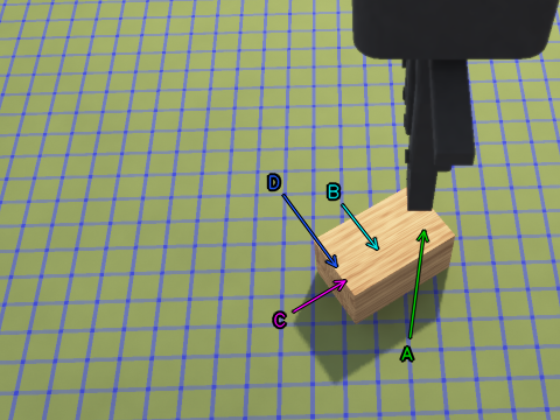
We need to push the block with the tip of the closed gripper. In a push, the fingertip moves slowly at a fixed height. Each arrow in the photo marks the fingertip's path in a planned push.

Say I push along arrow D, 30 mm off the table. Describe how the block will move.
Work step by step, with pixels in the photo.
The push goes from (283, 195) to (336, 266).
In the photo, it goes mostly down.
The center of mass is at (383, 253). Projected to the push's height, it's at (384, 245).
The push's line passes left of the center of mass.
Pushing down, left of the center of mass, turns it counterclockwise.
Answer: It slides, and turns counterclockwise by about 25° (seen from above).
